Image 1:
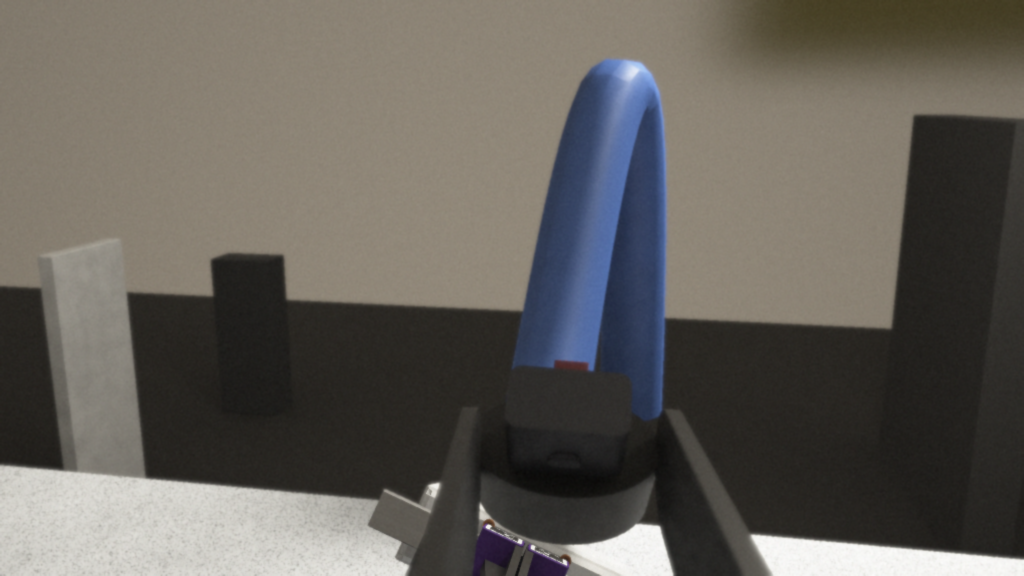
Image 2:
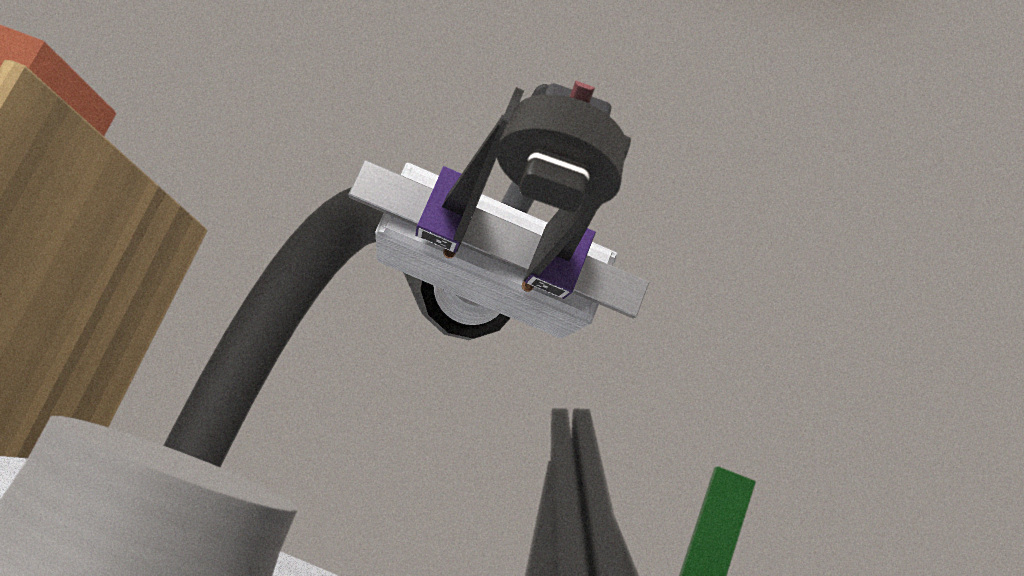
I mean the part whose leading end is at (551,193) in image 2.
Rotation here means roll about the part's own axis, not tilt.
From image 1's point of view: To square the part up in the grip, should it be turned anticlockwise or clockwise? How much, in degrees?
anticlockwise, 5 deg
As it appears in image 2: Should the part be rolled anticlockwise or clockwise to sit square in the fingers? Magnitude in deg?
clockwise, 5 deg
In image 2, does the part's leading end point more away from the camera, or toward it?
toward
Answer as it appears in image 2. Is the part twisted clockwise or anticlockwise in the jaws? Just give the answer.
anticlockwise
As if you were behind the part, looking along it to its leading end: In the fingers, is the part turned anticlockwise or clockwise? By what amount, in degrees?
clockwise, 5 deg
